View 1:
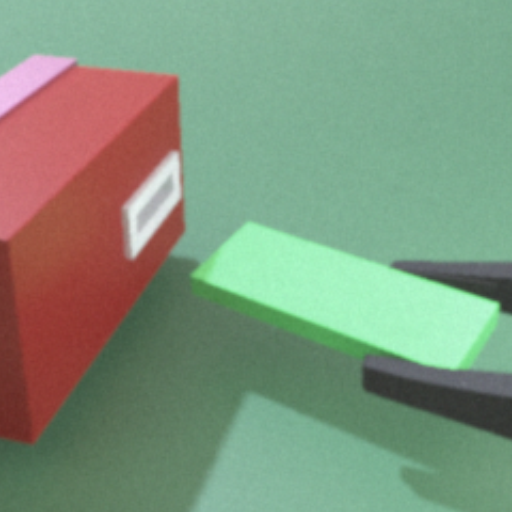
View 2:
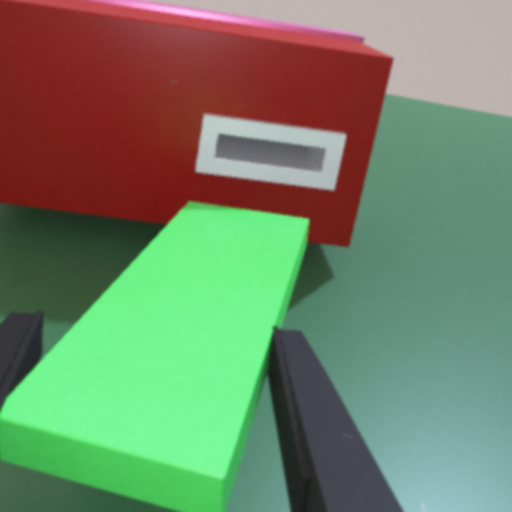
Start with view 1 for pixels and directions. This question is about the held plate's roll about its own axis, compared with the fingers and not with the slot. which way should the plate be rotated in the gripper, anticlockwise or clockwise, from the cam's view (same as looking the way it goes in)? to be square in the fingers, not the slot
clockwise
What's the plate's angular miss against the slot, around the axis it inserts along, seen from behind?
6 degrees counterclockwise
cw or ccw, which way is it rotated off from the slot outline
ccw
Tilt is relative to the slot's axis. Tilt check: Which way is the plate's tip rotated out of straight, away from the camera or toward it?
The tip is rotated 15° away from the camera.
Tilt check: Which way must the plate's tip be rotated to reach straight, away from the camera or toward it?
The tip must be rotated 15° toward the camera.
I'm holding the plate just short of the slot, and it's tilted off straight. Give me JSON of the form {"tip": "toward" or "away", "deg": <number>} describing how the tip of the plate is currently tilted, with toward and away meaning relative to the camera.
{"tip": "away", "deg": 15}
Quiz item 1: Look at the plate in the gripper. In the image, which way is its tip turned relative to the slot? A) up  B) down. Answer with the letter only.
A
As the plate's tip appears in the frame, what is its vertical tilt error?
Tip tilted up
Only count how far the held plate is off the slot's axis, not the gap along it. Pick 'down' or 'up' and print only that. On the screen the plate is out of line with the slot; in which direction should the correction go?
up
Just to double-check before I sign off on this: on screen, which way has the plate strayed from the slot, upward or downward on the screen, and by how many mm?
Downward, 12.4 mm
